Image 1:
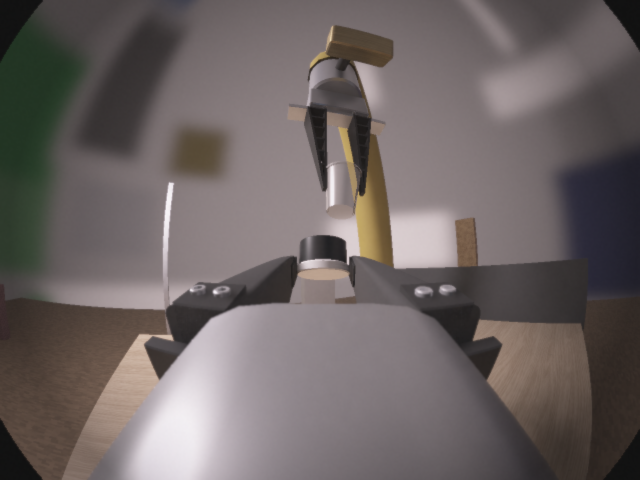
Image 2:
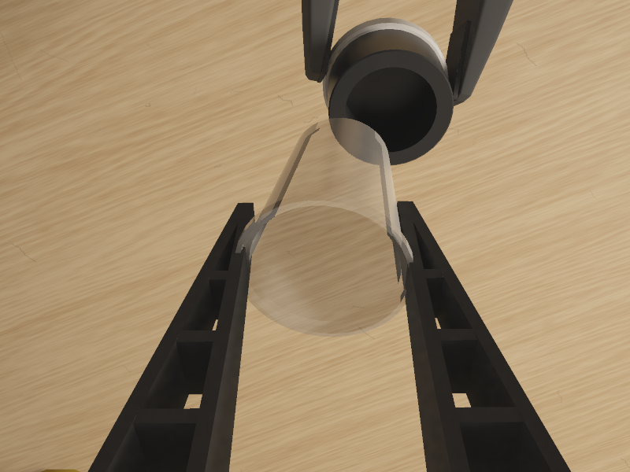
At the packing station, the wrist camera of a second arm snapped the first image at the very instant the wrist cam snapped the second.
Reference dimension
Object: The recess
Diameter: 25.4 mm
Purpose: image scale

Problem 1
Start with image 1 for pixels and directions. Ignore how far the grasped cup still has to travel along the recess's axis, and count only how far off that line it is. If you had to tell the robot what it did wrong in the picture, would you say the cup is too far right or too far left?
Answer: I'd say it's too far right.
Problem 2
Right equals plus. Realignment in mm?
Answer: -14 mm
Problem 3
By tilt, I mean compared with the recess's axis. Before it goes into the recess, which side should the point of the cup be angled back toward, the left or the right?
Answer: It should be angled back toward the right.
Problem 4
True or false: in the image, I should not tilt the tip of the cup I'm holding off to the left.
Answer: True
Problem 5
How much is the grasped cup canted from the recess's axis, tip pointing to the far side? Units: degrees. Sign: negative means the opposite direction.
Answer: -4
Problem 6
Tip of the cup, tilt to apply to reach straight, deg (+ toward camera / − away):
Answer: -4°
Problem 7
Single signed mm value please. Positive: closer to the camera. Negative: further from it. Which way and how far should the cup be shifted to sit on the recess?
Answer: 4
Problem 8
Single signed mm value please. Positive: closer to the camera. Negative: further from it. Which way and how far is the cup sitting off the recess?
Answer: -4
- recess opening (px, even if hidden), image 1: [323, 243]
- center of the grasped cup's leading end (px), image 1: [340, 212]
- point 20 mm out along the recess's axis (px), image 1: [323, 219]
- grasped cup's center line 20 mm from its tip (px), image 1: [342, 192]
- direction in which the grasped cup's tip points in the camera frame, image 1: [-0.10, 0.90, -0.42]
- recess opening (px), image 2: [390, 111]
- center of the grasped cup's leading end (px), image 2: [341, 160]
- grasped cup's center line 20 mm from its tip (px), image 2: [333, 209]
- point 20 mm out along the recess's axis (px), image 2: [398, 144]
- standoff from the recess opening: 28 mm
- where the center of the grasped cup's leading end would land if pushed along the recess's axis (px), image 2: [338, 112]
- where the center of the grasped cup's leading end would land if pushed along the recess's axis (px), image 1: [341, 244]
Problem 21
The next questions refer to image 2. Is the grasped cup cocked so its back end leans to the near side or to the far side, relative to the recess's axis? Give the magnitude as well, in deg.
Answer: 2° to the far side
